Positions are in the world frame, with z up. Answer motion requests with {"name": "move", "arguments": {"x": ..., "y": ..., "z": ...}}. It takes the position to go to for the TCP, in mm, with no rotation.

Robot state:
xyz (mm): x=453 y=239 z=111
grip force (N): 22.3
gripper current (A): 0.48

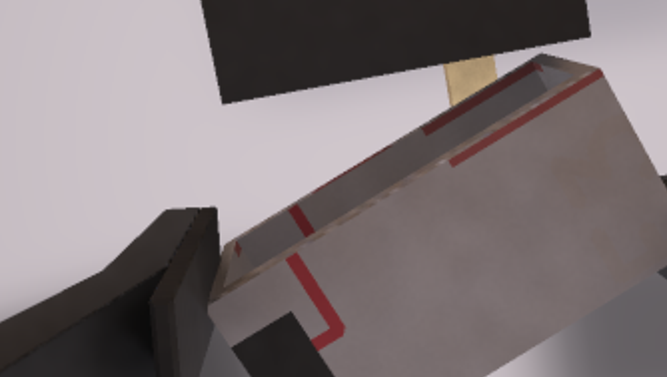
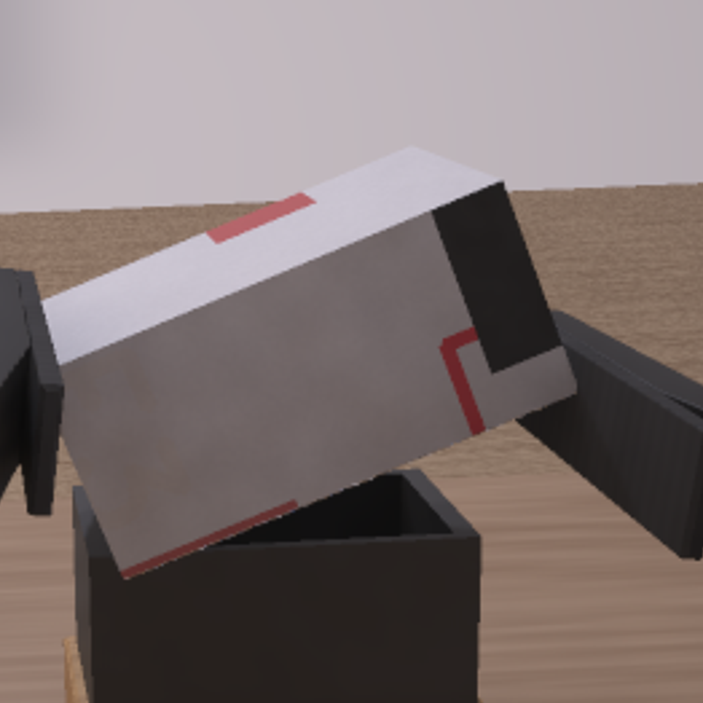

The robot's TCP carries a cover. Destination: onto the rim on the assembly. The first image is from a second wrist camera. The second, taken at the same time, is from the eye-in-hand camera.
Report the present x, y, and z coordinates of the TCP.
x=453 y=239 z=111
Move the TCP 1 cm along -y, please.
{"name": "move", "arguments": {"x": 453, "y": 229, "z": 111}}
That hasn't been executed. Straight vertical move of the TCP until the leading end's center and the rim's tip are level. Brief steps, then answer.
Now at x=453 y=239 z=111
Move by x=0 y=0 z=-12
x: 453 + 0 = 453
y: 239 + 0 = 239
z: 111 - 12 = 99
Answer: {"name": "move", "arguments": {"x": 453, "y": 239, "z": 99}}
